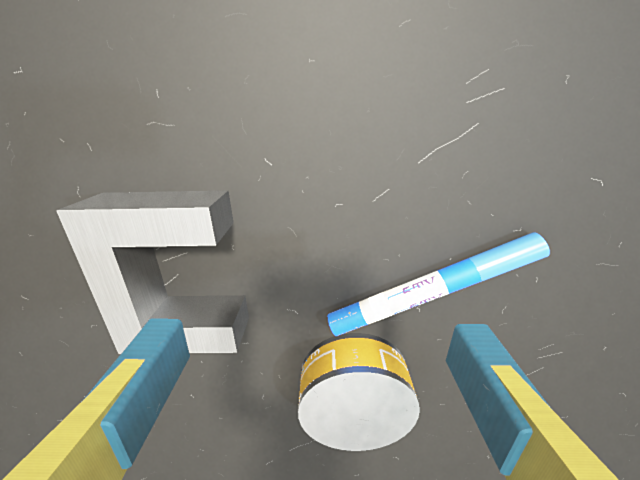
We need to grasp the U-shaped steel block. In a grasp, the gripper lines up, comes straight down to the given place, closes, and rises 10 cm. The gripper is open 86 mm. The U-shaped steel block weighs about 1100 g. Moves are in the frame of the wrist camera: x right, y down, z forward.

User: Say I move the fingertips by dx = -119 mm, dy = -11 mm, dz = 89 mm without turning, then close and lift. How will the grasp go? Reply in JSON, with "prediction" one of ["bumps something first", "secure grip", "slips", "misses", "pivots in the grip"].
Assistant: {"prediction": "secure grip"}

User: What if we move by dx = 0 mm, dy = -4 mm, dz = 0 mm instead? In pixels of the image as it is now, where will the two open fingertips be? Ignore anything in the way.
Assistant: [186, 327] and [449, 331]

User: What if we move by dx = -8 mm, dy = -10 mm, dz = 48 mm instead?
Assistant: [216, 285] and [389, 288]

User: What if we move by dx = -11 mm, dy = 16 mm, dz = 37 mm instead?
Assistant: [201, 345] and [389, 348]

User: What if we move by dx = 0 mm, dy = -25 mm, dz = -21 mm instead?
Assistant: [147, 267] and [487, 273]

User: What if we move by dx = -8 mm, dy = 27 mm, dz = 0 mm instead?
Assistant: [163, 422] and [426, 426]

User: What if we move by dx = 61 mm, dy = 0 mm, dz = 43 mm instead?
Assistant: [355, 307] and [535, 310]

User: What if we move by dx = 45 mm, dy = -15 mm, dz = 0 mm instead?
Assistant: [323, 294] and [586, 298]

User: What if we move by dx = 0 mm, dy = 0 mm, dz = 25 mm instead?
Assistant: [215, 317] and [421, 321]
